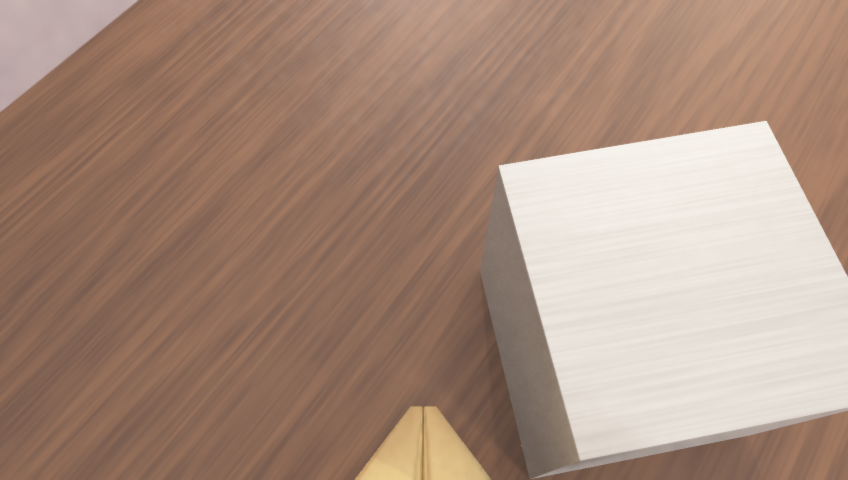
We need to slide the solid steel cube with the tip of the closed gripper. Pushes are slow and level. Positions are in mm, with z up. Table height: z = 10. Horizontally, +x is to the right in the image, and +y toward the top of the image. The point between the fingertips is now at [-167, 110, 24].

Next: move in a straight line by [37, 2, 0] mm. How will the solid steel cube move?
It slides, and turns counterclockwise by about 20° (seen from above).
